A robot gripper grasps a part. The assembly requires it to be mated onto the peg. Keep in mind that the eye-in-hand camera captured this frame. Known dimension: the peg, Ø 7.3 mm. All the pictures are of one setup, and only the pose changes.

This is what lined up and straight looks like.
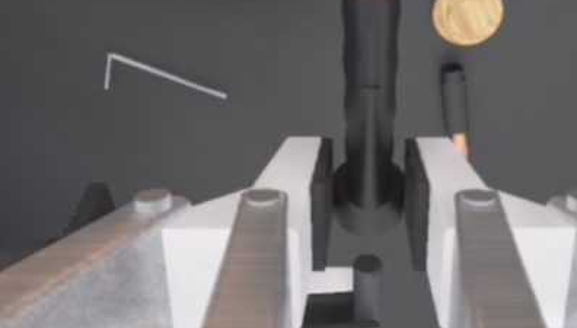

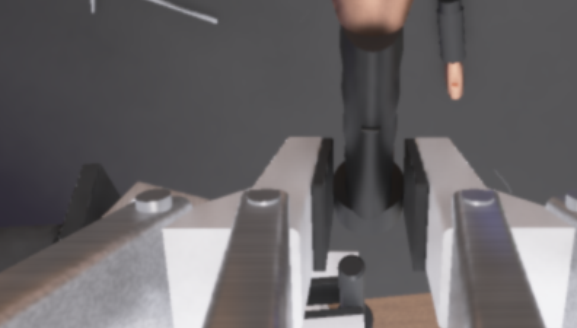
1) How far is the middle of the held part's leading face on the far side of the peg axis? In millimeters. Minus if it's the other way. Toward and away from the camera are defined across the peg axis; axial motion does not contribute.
2.5
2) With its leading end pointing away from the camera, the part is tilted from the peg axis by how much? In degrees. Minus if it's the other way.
0
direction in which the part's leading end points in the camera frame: [-0.03, 0.65, 0.76]

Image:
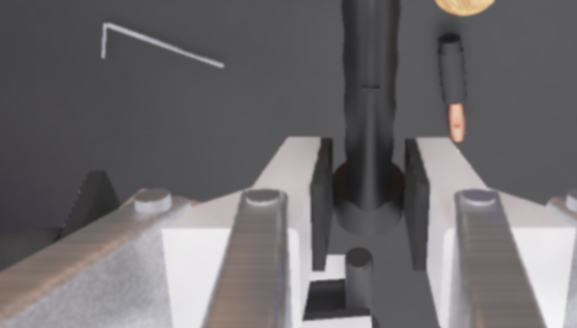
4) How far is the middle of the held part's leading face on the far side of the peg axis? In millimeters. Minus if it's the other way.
-2.3
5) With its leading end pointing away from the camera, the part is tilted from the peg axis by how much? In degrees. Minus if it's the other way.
-5
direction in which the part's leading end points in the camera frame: [-0.02, 0.80, 0.59]

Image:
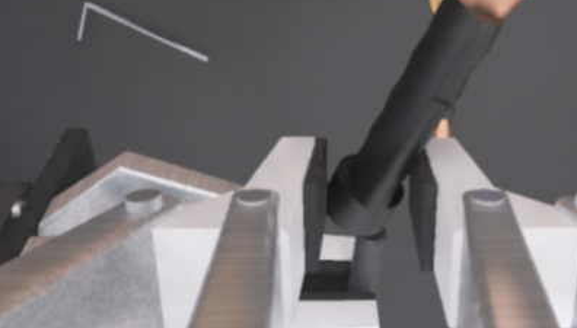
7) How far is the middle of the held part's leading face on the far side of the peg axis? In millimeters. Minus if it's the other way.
-0.9
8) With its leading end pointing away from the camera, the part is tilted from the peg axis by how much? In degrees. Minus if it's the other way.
-3
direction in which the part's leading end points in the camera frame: [-0.41, 0.73, 0.55]
